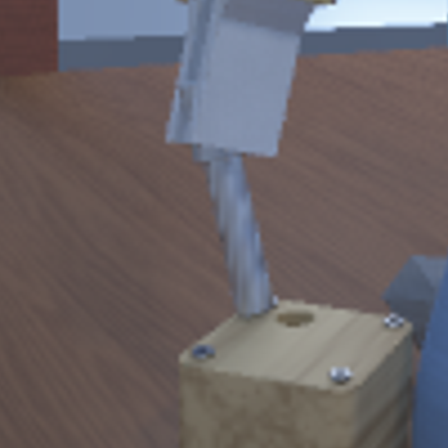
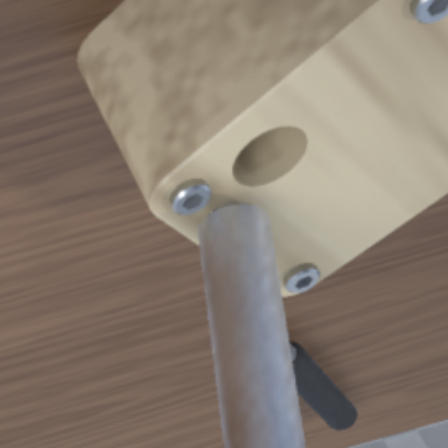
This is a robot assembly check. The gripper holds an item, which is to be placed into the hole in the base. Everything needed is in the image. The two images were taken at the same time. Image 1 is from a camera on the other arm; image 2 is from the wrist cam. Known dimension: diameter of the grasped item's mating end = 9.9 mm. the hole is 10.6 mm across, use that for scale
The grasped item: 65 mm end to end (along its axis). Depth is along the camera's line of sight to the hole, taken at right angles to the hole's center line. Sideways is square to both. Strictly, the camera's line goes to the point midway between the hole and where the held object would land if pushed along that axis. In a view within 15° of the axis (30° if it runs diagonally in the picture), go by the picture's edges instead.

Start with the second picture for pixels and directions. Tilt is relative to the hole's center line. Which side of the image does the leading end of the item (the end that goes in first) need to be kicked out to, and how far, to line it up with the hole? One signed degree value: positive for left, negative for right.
16.4°

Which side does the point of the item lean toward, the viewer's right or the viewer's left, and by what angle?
The viewer's right, 16.4°

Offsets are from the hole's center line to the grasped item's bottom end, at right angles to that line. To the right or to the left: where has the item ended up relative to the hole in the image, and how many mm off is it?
To the left, 8 mm

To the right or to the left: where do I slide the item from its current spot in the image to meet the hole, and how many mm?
To the right, 8 mm

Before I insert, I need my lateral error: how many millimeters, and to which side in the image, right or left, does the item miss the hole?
8 mm, left

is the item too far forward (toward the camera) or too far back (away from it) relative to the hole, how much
too far back, 6 mm

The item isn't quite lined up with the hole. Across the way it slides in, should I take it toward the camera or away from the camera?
toward

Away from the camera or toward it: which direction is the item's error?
Away from the camera.
